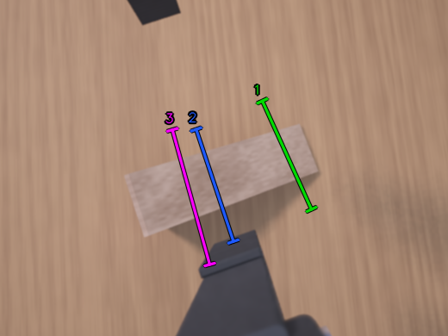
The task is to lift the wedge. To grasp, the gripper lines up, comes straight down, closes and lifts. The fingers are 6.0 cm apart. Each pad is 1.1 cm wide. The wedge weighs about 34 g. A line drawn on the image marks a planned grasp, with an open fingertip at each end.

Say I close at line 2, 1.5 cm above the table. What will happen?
It's held firmly, and lifts cleanly.
